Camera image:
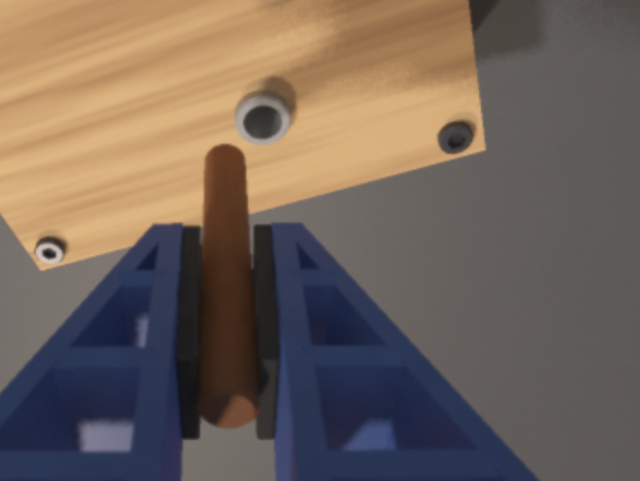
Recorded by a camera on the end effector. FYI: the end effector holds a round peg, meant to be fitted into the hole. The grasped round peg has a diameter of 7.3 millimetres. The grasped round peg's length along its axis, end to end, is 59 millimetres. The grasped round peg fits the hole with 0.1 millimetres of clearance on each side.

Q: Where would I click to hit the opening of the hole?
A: [262, 122]

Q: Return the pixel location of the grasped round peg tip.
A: [225, 160]

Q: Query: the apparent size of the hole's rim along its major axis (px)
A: 39

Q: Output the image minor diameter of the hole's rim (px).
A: 34

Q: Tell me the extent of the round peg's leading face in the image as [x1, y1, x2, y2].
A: [208, 145, 241, 175]

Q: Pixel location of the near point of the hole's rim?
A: [262, 105]

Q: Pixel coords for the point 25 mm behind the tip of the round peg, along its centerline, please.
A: [226, 243]

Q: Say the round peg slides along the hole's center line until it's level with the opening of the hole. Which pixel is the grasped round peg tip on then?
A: [224, 115]

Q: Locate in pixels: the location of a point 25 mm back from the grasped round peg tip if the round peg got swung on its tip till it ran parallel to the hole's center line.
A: [225, 255]

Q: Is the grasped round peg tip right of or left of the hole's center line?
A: left

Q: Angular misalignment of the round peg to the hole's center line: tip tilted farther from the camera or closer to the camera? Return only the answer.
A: farther

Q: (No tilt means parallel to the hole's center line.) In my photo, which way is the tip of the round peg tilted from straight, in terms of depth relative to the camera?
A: Away from the camera

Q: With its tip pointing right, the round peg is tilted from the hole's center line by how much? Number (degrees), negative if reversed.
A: -1

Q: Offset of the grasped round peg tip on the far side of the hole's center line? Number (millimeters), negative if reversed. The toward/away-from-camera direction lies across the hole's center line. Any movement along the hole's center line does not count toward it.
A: -1.9

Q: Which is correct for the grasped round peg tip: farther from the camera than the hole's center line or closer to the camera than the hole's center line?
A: closer

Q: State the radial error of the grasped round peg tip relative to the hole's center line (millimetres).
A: 7.4
